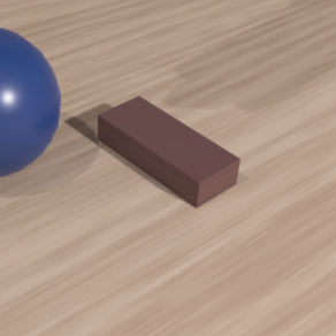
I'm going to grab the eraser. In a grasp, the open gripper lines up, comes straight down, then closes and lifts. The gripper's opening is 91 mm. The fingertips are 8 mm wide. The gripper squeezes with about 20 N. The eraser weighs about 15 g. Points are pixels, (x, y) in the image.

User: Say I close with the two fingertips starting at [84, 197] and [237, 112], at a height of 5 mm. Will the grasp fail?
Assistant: No.
